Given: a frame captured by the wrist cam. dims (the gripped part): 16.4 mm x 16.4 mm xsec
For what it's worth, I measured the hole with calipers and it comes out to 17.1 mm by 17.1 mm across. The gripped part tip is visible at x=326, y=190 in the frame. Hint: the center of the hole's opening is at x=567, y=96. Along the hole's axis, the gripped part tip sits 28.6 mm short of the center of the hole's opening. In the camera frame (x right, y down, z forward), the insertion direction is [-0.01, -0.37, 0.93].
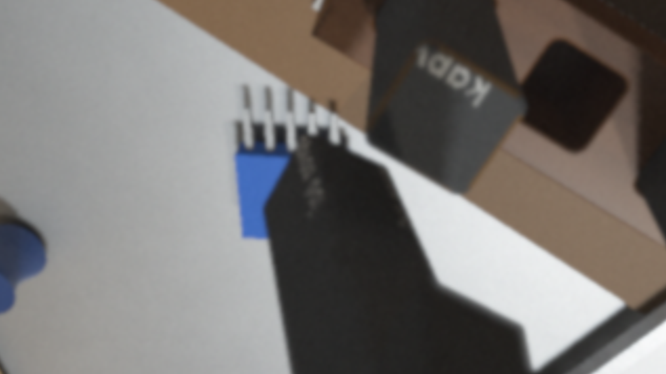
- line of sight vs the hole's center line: 20 degrees
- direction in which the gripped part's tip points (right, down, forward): [-0.20, -0.39, 0.90]
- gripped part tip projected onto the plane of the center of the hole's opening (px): x=336, y=129
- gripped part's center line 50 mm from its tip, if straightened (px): x=297, y=355
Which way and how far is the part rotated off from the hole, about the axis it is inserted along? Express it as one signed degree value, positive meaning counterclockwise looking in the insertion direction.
+3°
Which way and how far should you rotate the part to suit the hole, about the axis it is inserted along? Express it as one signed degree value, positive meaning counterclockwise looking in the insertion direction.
-3°
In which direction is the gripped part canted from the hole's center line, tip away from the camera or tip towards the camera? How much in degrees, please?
towards, 3 degrees
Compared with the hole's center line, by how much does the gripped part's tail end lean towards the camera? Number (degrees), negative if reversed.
-3
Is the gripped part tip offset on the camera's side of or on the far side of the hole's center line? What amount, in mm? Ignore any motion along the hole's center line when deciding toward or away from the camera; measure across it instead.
far side, 1.3 mm
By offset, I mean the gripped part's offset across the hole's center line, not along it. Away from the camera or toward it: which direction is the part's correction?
Toward the camera.
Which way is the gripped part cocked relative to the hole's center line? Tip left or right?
left
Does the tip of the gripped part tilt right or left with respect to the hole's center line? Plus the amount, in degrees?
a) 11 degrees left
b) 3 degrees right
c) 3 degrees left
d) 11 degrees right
a
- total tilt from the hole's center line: 11 degrees
